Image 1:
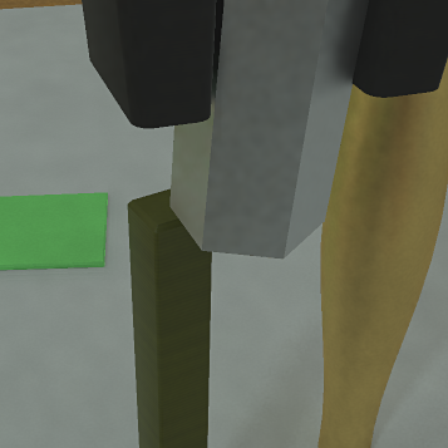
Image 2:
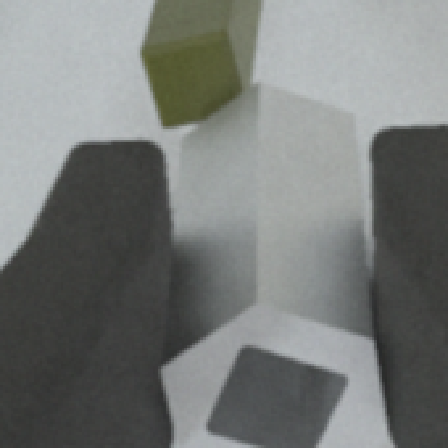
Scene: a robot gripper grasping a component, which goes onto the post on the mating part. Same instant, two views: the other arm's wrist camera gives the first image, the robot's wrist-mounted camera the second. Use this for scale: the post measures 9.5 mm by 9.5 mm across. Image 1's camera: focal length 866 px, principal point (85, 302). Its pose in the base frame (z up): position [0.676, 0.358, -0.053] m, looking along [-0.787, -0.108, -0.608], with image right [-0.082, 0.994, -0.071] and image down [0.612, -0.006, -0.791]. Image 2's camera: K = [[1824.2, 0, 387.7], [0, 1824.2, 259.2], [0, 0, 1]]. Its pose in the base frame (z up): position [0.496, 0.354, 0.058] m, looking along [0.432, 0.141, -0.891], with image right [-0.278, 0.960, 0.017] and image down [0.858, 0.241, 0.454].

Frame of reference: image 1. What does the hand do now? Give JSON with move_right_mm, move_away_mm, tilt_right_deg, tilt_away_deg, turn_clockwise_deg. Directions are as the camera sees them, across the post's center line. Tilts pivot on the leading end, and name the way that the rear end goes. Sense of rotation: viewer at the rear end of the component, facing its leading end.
{"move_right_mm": -10.7, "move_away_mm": 5.8, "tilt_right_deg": -3, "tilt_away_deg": 4, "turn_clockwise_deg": -35}
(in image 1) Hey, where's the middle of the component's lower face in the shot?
(245, 215)
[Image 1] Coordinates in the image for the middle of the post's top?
(169, 204)
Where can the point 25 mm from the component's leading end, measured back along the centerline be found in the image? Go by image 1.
(268, 42)
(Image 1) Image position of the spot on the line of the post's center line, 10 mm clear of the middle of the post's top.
(168, 142)
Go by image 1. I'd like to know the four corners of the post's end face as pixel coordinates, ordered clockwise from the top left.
(132, 199), (180, 185), (207, 209), (157, 225)
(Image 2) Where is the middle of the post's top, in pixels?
(193, 83)
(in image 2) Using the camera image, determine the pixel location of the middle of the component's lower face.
(275, 168)
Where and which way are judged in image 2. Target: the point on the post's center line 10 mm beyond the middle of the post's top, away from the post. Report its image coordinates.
(185, 120)
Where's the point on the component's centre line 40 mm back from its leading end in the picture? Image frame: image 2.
(276, 390)
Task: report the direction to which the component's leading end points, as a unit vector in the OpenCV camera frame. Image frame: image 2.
[-0.05, -0.52, 0.85]
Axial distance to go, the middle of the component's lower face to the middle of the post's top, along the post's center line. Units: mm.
1.8 mm
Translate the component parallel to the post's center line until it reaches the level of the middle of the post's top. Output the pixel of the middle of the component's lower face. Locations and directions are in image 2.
(276, 161)
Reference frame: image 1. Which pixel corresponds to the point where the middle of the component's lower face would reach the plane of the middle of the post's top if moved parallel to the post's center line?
(245, 226)
